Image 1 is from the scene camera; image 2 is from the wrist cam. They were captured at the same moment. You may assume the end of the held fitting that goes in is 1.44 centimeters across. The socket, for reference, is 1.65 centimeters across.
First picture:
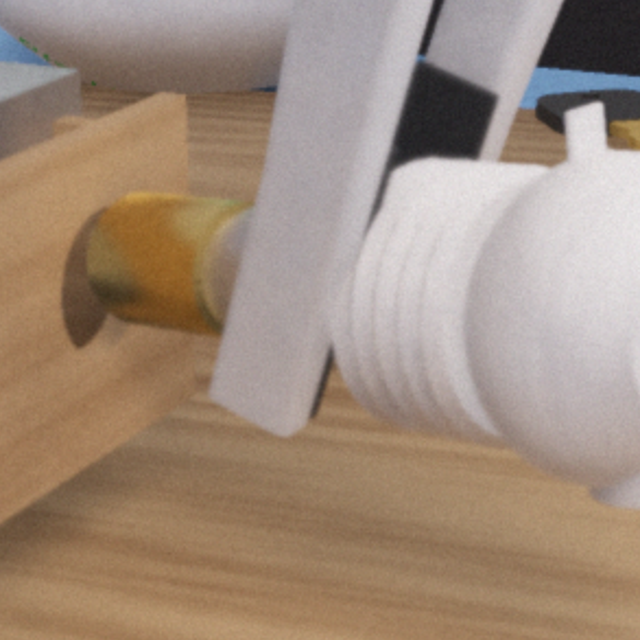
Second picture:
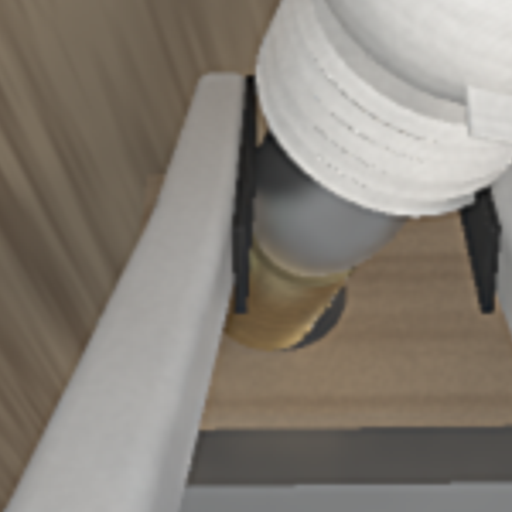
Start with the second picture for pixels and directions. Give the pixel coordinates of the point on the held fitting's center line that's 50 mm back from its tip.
(410, 58)

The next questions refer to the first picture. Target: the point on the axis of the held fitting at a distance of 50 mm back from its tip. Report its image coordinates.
(475, 302)

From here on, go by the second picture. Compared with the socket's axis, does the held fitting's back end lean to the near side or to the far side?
near side

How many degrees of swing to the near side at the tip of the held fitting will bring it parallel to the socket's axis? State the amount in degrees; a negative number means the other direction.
+10

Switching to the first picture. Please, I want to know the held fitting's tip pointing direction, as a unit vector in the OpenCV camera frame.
[-0.64, -0.13, 0.76]

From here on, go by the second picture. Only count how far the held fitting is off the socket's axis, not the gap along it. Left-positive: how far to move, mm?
-3 mm

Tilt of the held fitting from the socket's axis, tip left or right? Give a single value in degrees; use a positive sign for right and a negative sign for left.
-18

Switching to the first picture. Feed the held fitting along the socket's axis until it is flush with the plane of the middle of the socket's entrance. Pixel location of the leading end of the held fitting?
(113, 254)

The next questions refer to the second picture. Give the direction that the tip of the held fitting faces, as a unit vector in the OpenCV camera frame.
[-0.30, 0.60, 0.74]

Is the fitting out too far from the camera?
No

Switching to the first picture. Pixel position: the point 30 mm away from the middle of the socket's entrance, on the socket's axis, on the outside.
(348, 321)

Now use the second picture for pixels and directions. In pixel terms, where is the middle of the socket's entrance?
(281, 294)

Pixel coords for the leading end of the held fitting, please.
(260, 297)

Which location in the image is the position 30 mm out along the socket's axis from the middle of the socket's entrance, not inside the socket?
(271, 133)

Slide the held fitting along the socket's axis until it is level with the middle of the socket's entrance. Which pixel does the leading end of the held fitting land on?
(261, 311)

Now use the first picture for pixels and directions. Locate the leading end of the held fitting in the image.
(136, 257)

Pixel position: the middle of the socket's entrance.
(102, 282)

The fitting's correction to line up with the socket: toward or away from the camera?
Toward
